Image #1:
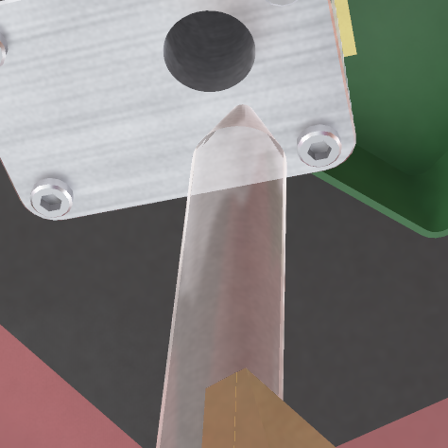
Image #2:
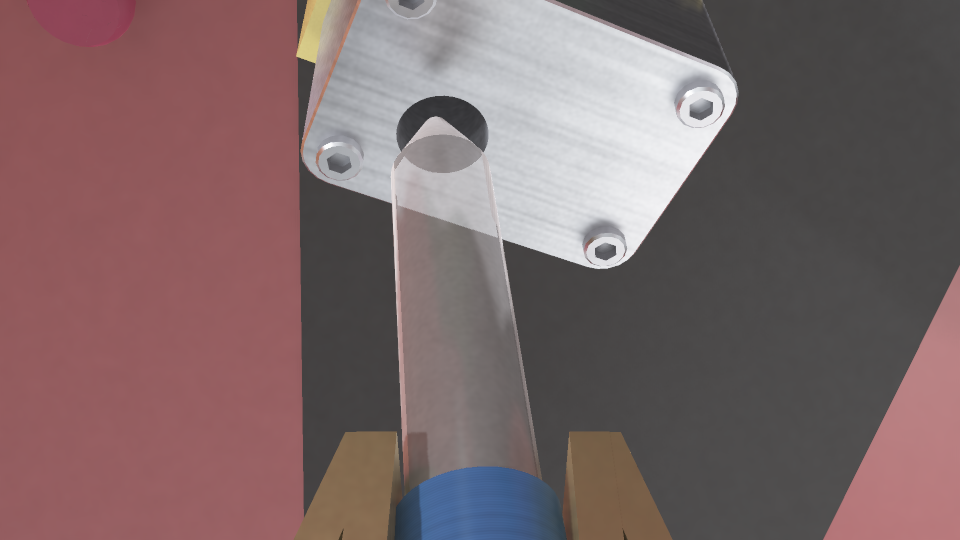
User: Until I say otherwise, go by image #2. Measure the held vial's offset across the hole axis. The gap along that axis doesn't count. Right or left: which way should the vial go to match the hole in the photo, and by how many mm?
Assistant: Right, 1 mm

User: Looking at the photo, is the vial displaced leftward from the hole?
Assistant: Yes

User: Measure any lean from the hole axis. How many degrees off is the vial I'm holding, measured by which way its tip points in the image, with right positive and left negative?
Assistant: -3°

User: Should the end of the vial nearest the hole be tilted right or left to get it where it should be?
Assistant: right

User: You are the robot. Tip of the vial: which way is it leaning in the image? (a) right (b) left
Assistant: b

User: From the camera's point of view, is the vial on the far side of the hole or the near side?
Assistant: The near side
